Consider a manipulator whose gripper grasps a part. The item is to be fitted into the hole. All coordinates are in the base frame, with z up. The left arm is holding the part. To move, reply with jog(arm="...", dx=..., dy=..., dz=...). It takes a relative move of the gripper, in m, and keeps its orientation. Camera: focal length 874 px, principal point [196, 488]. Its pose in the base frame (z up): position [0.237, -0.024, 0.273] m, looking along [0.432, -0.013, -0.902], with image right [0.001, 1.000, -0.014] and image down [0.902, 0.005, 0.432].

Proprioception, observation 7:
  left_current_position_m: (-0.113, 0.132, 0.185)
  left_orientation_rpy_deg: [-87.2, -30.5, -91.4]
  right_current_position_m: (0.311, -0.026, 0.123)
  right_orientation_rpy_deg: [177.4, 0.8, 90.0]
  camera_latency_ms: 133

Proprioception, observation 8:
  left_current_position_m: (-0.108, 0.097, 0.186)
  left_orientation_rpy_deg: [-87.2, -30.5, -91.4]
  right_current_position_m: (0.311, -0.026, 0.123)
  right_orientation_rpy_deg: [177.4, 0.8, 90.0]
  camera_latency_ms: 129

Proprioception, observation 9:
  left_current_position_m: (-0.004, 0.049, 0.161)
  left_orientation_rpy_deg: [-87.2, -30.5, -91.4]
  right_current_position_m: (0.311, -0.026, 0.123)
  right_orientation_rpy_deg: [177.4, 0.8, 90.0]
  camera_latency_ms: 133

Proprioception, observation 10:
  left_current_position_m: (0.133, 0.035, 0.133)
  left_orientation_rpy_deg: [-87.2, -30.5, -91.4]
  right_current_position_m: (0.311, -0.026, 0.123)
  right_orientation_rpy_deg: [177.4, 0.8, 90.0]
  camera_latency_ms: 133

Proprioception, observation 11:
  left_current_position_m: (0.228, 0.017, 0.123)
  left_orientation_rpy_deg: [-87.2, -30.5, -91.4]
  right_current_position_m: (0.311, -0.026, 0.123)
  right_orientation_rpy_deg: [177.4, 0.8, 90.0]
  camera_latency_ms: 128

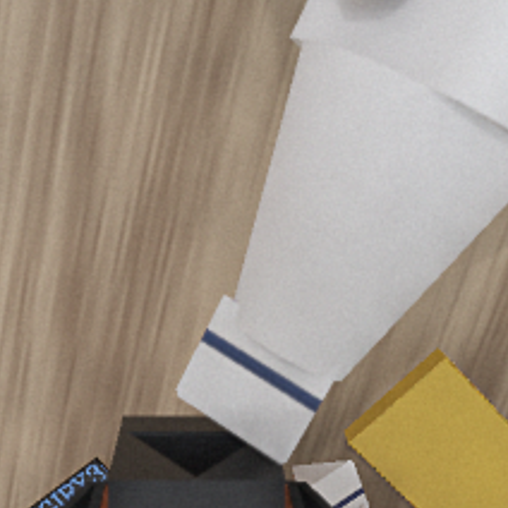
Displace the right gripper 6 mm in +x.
jog(arm="right", dx=0.006, dy=0.000, dz=0.000)
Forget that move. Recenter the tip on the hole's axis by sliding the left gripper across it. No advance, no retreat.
jog(arm="left", dx=0.000, dy=-0.008, dz=0.001)
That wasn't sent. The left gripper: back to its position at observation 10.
jog(arm="left", dx=-0.095, dy=0.018, dz=0.010)
